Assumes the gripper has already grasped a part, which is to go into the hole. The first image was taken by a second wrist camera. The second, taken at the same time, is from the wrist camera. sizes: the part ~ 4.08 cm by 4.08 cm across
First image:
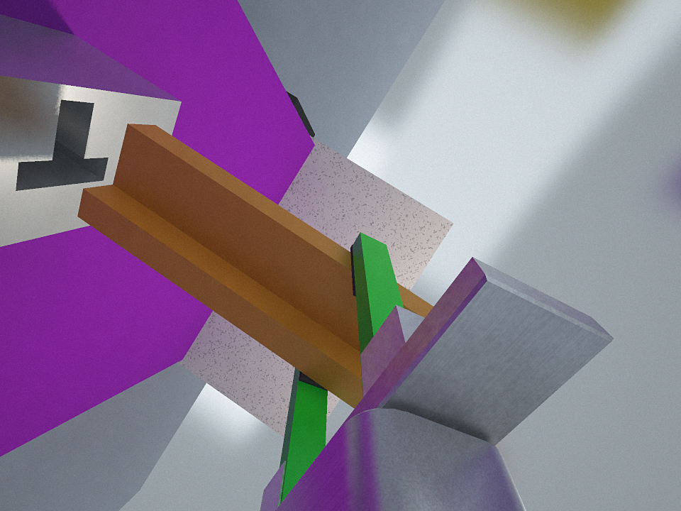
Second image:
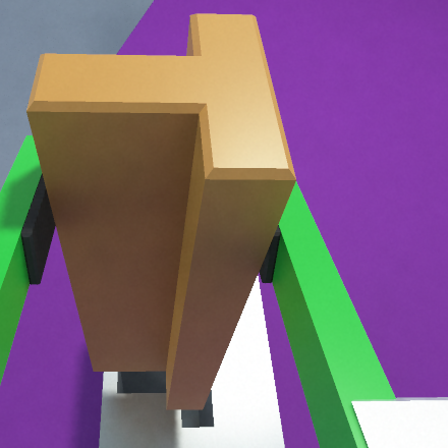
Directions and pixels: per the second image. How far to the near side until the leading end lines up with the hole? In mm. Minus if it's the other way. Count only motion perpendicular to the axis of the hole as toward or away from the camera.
-0.7

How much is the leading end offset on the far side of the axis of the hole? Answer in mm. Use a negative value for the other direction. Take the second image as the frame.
-0.7

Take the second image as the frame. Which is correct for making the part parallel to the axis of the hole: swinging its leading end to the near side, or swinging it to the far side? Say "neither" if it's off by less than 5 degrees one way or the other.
neither

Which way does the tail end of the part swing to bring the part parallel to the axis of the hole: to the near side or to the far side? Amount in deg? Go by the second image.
0 degrees

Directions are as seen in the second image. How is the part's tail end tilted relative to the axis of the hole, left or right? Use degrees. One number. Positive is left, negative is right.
-1

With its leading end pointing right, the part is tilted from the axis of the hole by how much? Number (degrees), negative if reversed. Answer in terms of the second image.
-1
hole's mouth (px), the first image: (71,145)
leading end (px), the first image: (128,166)
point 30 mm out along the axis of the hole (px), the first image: (123,179)
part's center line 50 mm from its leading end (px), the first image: (221,228)
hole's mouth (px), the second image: (164,374)
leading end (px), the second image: (147,352)
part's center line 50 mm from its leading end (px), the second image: (148,300)
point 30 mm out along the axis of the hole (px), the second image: (165,352)
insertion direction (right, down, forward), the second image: [-0.02, 0.66, 0.75]
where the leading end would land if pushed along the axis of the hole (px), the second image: (147,375)
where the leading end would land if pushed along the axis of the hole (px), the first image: (72,130)
